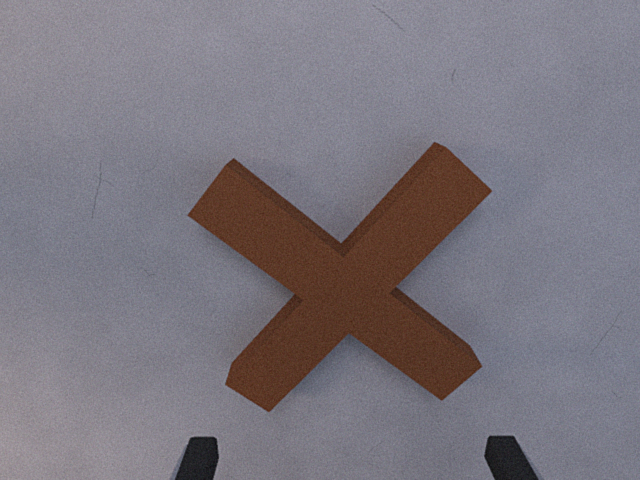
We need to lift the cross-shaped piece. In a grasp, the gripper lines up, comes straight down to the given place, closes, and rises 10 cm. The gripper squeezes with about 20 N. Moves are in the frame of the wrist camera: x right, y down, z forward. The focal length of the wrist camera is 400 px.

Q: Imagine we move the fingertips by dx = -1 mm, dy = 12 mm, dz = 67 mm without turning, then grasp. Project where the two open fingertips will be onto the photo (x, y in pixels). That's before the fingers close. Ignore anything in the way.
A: (254, 397) and (422, 396)

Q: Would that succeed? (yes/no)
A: no

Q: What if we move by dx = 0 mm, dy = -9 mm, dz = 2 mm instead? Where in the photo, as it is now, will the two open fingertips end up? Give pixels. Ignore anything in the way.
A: (219, 414) and (482, 413)

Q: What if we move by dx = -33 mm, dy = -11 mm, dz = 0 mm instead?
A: (103, 408) and (371, 406)

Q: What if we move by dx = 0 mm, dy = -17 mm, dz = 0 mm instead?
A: (218, 387) and (485, 386)

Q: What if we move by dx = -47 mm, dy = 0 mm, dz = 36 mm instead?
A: (117, 397) and (320, 396)

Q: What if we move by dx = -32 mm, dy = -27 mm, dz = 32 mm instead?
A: (151, 329) and (360, 328)

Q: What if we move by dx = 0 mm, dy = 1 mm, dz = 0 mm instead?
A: (218, 452) and (485, 450)
